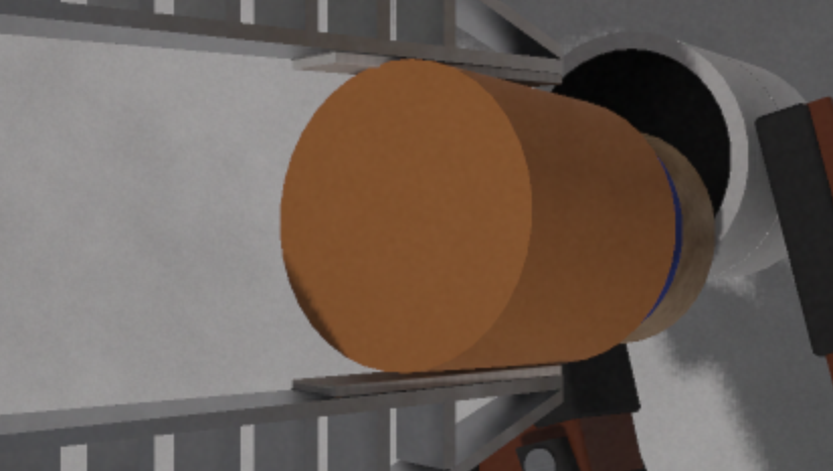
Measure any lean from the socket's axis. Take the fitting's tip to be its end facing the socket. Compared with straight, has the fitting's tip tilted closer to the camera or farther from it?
Closer to the camera.

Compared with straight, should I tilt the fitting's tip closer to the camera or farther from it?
Farther from the camera.

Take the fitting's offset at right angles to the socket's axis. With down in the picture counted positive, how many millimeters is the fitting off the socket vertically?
9.9 mm

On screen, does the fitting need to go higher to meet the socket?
Yes

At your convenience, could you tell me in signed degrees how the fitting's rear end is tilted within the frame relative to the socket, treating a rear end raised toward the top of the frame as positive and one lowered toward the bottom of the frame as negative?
+3°

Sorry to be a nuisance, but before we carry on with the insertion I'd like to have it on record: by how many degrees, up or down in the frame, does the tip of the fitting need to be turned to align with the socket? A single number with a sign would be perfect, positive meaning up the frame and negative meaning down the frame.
+3°

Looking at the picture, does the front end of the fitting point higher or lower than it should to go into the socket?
lower
